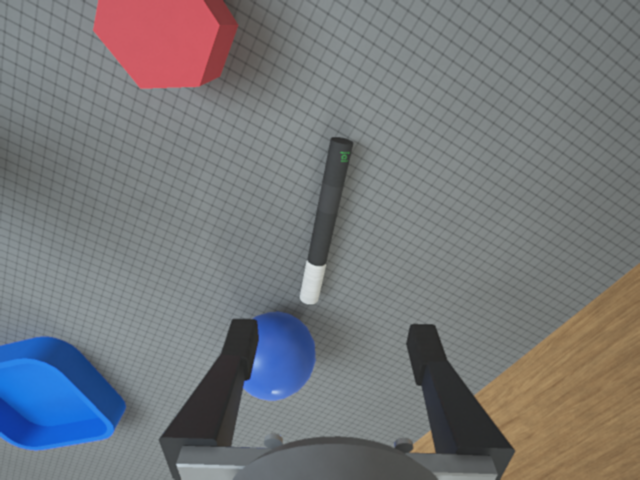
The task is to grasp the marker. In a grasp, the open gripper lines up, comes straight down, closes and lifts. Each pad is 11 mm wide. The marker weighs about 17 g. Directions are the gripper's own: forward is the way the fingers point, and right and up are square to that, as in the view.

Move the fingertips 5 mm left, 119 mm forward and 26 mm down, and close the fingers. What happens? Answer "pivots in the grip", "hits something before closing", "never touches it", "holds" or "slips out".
never touches it

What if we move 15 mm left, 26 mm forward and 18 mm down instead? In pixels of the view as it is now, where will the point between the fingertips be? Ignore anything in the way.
(303, 320)

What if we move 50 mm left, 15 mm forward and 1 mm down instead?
(226, 307)
